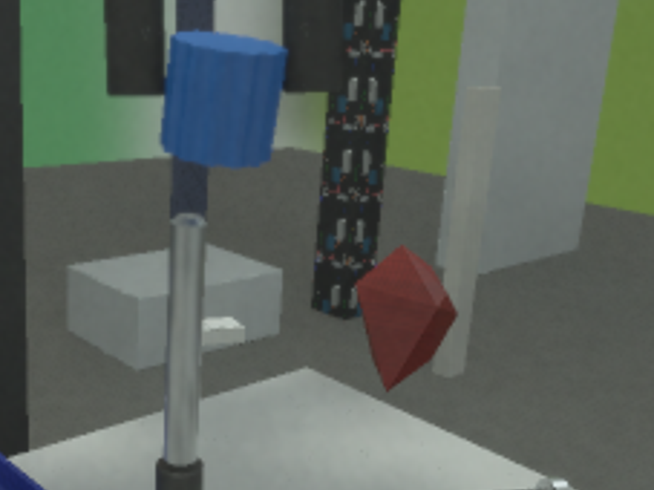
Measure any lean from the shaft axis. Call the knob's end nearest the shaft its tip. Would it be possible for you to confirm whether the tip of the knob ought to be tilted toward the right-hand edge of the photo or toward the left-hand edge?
It ought to be tilted toward the right-hand edge.

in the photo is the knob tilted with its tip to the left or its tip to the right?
left

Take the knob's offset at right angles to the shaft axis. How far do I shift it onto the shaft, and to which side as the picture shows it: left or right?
5 mm to the left

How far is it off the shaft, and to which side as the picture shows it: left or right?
5 mm to the right

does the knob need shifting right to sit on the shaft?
no

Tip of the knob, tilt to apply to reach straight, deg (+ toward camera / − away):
8°
